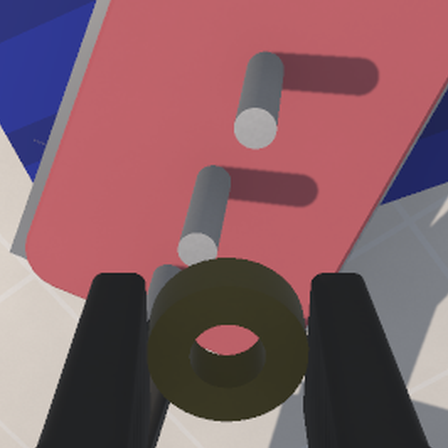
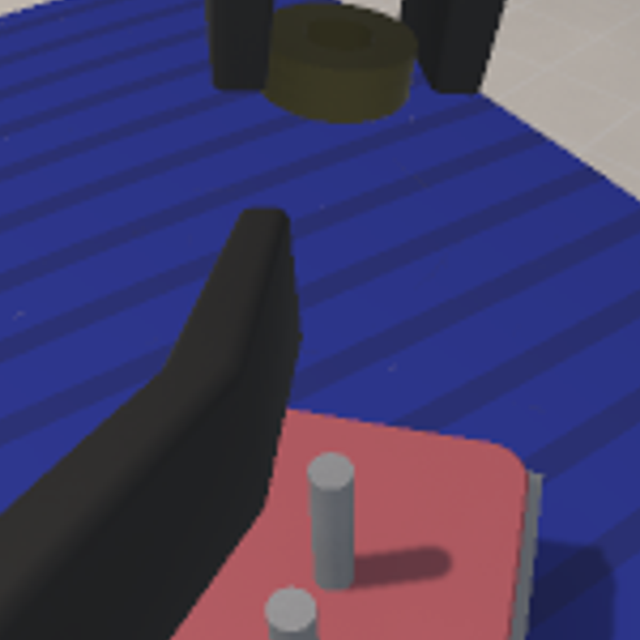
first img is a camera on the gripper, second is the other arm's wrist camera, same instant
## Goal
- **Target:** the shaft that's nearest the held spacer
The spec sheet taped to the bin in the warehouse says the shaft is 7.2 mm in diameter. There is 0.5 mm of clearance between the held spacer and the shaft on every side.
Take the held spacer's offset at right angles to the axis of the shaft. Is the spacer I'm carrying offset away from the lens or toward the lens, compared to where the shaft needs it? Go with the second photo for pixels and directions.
It's offset away from the lens.
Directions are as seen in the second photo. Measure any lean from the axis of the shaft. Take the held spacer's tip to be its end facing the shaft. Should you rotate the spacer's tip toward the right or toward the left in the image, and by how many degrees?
Toward the right, 5.6°
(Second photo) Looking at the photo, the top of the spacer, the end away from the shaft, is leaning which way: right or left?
right
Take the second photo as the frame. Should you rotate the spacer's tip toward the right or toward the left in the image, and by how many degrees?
Toward the right, 5.6°
